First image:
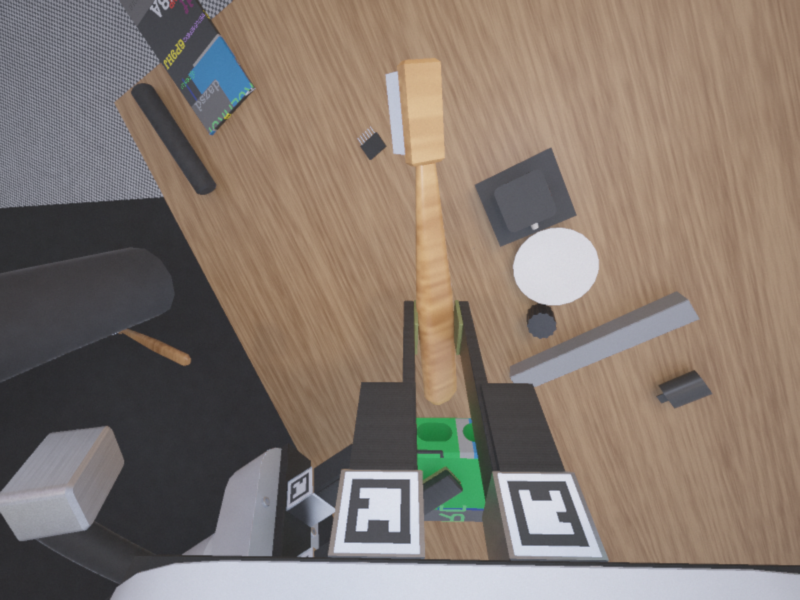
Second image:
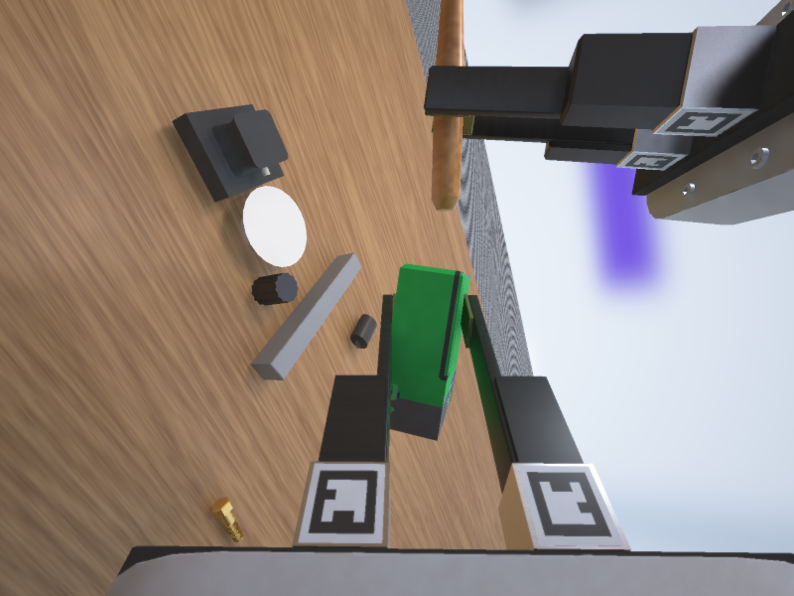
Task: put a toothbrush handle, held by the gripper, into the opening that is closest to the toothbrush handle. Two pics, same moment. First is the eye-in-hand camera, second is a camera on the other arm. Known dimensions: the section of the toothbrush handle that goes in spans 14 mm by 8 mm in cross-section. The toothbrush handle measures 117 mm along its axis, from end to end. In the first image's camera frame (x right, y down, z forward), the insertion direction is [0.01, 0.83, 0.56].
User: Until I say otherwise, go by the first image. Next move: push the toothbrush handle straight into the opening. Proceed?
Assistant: No. Tilt the toothbrush handle's back end 6 deg right and 5 deg towards the camera, pivoting on its leading end. Roll it 30 deg clockwise, as seen from its back end. Move the toothbrush handle 1.7 mm left. Then push it straight in.
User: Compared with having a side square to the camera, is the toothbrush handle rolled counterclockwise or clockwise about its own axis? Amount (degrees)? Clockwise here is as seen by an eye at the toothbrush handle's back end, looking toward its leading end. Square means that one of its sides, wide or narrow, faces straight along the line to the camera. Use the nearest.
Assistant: counterclockwise, 31 deg
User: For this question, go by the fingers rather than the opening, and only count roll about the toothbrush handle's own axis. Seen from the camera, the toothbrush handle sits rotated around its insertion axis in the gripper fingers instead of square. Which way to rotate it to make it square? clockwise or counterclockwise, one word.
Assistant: clockwise
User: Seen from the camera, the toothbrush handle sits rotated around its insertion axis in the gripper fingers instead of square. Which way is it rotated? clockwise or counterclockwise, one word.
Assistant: counterclockwise
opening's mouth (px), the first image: (434, 431)
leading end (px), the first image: (441, 399)
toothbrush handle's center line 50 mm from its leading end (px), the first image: (433, 289)
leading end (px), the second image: (444, 210)
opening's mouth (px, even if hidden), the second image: (435, 268)
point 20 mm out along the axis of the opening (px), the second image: (443, 213)
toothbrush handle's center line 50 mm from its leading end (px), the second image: (449, 61)
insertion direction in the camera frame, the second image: [-0.14, 0.99, 0.07]
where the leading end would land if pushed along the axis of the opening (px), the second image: (435, 268)
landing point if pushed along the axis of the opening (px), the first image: (438, 432)
